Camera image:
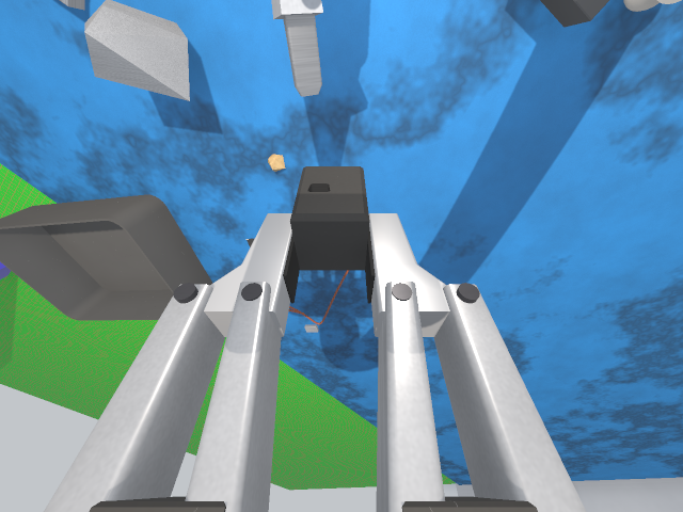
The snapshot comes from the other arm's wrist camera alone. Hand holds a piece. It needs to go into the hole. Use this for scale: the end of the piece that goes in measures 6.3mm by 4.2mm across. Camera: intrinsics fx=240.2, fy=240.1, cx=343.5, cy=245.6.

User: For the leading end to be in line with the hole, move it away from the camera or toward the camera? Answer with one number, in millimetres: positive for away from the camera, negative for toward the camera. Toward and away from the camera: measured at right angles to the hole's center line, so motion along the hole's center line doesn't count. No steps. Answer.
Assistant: -1.5
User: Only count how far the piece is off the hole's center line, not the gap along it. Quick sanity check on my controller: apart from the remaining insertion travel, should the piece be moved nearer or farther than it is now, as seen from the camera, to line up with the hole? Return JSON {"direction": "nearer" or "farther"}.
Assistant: {"direction": "nearer"}
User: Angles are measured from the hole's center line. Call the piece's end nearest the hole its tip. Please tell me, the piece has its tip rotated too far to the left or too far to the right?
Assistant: Too far to the right.
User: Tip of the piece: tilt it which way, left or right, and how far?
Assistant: 3° to the left
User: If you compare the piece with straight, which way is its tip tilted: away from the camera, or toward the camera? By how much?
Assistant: Toward the camera, 6 degrees
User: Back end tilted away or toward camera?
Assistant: away
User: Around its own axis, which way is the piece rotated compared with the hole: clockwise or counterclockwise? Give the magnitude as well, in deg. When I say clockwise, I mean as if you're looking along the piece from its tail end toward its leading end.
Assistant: Counterclockwise, 24°
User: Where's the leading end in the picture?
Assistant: (308, 94)
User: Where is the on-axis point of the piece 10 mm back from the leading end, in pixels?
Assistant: (300, 40)
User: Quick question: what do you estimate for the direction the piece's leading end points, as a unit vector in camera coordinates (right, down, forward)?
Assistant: [0.07, 0.77, 0.64]
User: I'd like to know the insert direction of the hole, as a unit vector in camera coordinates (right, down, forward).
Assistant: [0.00, 0.70, 0.71]
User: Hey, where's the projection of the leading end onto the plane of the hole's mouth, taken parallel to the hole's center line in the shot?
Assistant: (316, 185)
